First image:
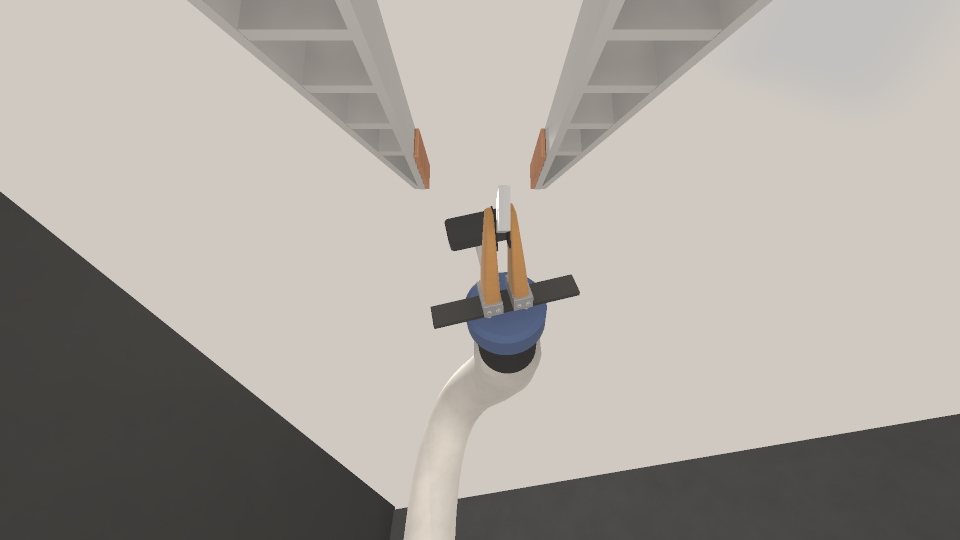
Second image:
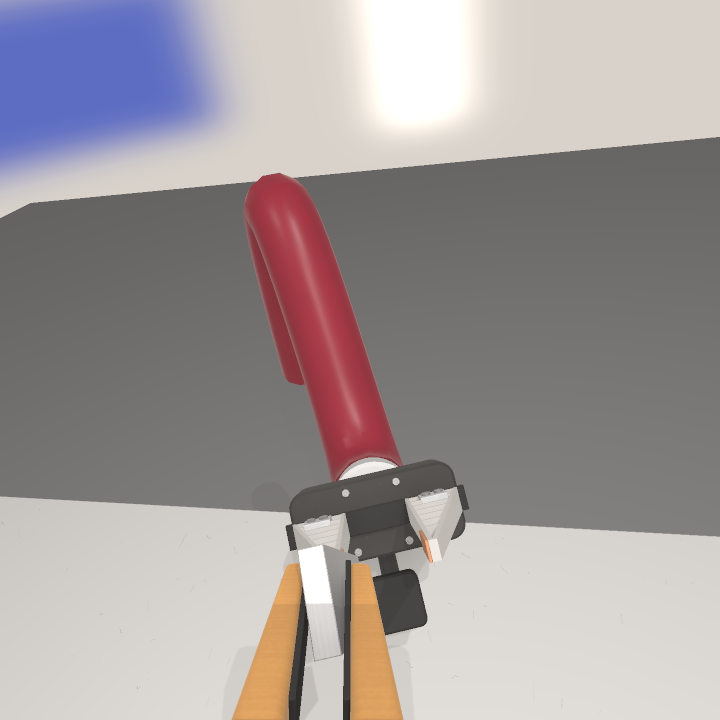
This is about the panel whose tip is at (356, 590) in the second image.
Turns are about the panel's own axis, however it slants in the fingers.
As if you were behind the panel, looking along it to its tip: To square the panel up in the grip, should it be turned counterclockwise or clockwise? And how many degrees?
12.1° clockwise
